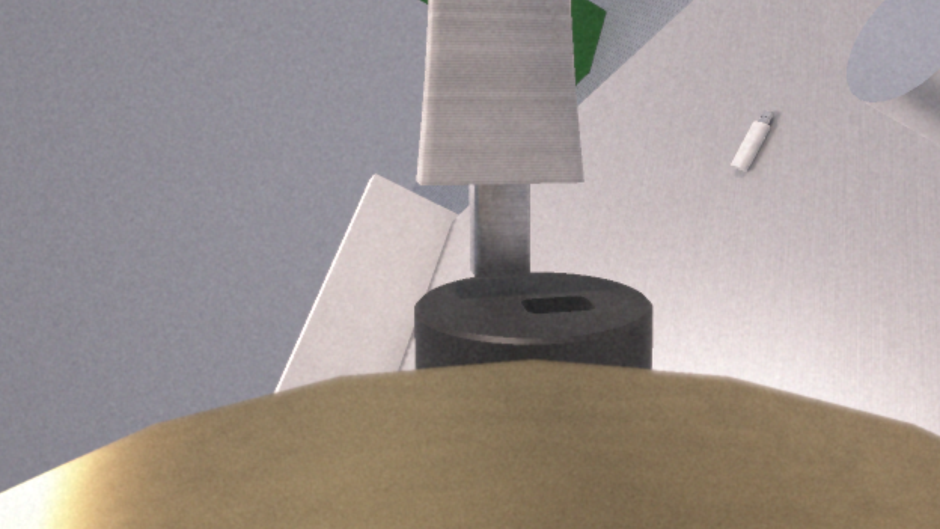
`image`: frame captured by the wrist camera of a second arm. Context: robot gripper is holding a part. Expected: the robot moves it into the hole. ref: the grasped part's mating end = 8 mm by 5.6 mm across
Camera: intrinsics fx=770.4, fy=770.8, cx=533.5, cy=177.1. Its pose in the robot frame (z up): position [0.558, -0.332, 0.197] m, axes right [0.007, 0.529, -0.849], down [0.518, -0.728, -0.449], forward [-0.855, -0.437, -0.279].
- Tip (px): (499, 272)
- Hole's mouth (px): (557, 304)
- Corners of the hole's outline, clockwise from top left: (518, 299), (584, 295), (598, 309), (529, 314)
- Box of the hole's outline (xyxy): [518, 295, 598, 314]
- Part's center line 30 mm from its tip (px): (499, 57)
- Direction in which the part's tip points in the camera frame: [0.00, 1.00, 0.08]
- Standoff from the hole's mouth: 2 mm
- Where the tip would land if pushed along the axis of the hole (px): (500, 289)
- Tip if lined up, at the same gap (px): (557, 287)
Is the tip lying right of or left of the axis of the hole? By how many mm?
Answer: Left, 8 mm
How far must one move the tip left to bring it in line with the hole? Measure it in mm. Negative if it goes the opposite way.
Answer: -8
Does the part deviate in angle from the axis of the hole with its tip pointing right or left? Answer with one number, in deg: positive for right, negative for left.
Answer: 0
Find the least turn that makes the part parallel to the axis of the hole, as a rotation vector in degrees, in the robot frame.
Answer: [0, 1, -2]
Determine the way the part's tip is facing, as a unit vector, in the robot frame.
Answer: [0.45, -0.76, -0.47]
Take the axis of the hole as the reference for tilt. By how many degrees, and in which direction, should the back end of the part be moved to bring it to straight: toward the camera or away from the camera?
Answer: 3°, toward the camera
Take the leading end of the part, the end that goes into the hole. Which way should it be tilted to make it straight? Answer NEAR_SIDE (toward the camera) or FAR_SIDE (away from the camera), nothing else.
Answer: FAR_SIDE
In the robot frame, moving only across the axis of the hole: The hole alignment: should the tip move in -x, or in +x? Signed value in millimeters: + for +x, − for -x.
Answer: 7
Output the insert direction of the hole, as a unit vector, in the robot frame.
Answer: [0.41, -0.78, -0.48]
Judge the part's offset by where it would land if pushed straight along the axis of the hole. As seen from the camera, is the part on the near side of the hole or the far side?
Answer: far
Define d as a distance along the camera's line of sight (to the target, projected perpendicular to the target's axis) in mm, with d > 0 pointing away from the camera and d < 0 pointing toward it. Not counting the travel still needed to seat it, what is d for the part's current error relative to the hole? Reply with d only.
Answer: 8
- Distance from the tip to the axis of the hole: 11 mm
